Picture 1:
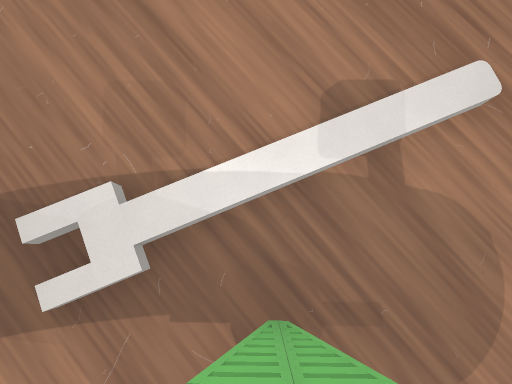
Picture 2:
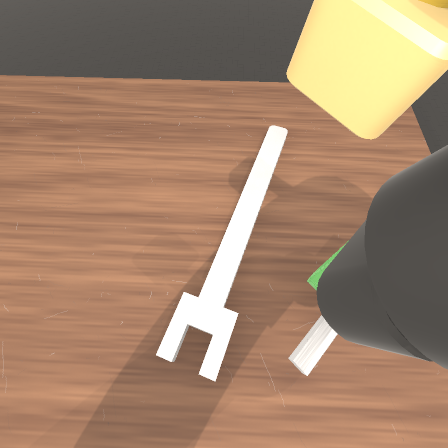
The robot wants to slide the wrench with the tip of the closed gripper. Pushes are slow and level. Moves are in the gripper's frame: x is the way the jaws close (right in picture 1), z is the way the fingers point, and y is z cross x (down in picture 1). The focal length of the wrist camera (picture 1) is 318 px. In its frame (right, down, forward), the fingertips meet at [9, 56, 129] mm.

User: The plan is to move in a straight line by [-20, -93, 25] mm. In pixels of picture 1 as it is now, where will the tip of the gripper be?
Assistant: [234, 104]

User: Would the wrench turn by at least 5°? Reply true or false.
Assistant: true
